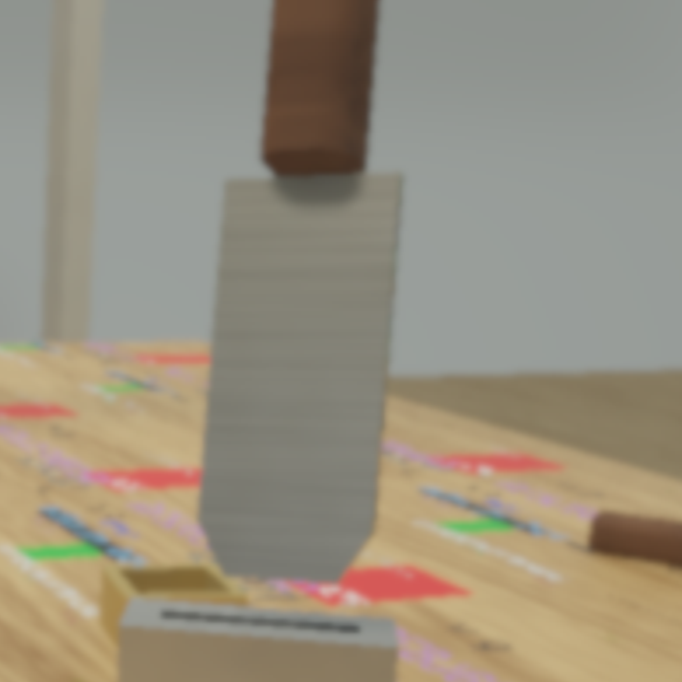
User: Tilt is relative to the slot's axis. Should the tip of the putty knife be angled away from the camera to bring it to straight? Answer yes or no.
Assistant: yes
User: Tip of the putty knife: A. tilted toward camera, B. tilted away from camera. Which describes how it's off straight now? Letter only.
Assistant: A
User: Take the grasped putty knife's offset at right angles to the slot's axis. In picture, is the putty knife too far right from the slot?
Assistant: Yes
